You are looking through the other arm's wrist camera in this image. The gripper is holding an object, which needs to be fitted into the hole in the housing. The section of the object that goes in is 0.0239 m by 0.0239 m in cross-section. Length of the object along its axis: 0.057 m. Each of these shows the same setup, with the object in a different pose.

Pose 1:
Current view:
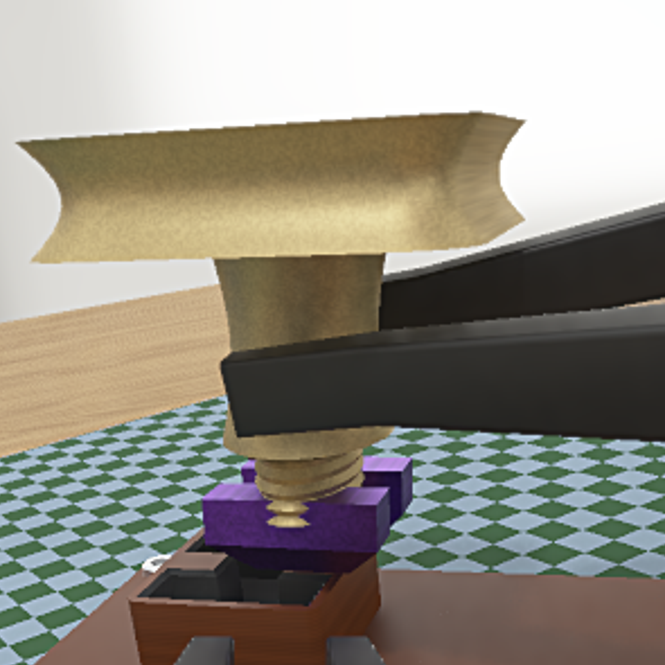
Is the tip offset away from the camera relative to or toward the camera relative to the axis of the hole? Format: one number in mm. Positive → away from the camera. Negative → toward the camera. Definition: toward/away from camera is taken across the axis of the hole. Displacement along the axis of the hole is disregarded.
-5
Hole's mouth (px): [255, 562]
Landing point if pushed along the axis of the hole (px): [316, 567]

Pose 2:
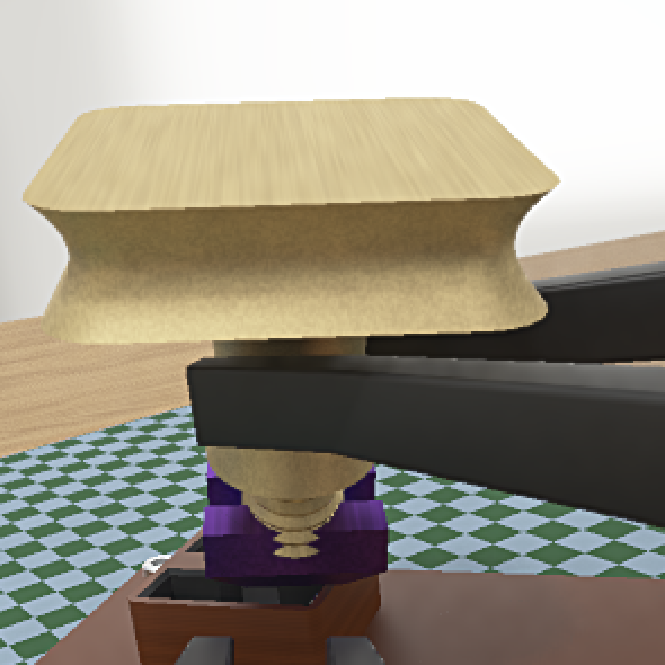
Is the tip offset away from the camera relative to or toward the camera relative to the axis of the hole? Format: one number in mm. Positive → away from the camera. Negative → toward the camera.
-5
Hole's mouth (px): [255, 562]
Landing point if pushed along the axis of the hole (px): [295, 572]

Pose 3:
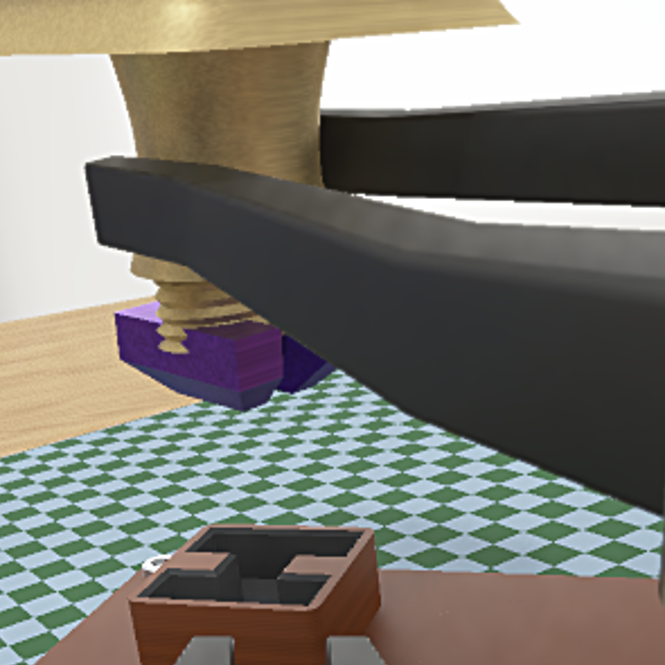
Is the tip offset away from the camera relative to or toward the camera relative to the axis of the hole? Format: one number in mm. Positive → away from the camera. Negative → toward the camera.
-1
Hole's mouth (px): [255, 562]
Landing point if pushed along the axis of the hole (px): [269, 563]
